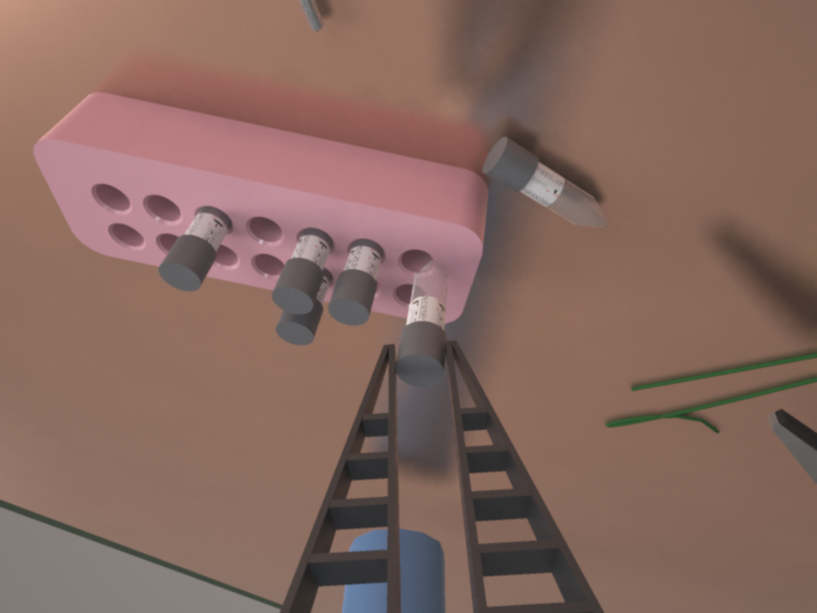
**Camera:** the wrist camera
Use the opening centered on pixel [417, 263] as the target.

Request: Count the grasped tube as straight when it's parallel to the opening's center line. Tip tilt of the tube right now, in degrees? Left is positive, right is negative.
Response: +1.6°
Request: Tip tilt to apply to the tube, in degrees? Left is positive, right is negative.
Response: -1.6°
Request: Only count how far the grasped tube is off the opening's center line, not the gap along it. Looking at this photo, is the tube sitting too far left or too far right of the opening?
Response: It's sitting too far right.
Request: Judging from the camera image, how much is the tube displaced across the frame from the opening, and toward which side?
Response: 5.2 mm toward the right
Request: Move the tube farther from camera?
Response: Yes
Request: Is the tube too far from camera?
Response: No
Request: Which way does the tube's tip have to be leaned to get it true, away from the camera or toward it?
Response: Toward
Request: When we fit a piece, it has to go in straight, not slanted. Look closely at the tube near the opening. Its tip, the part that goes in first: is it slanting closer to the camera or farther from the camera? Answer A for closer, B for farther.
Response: B
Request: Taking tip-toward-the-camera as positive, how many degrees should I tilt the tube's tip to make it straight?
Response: 8.3 degrees
